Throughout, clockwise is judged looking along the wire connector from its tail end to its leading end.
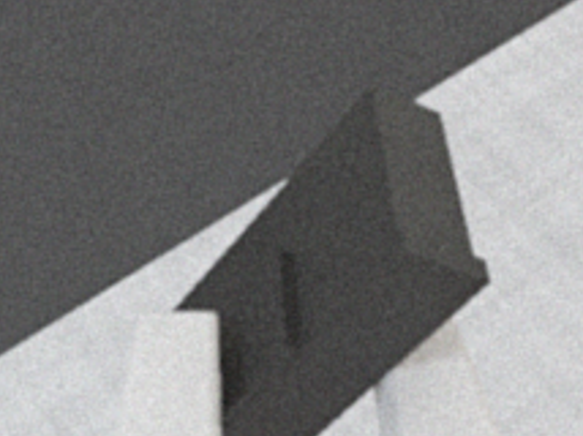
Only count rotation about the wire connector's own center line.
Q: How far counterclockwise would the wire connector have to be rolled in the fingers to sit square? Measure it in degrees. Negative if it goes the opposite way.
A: 29

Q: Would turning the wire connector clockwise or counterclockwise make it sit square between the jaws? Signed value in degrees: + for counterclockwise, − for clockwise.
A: 29
